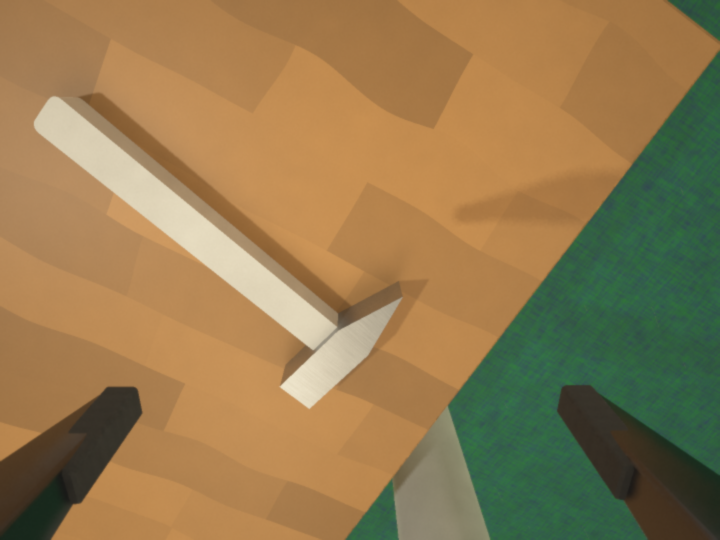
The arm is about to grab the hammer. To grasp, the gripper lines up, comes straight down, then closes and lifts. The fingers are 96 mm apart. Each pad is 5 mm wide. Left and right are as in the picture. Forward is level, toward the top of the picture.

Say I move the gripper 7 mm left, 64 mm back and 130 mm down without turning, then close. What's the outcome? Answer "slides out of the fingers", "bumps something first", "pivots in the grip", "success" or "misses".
success
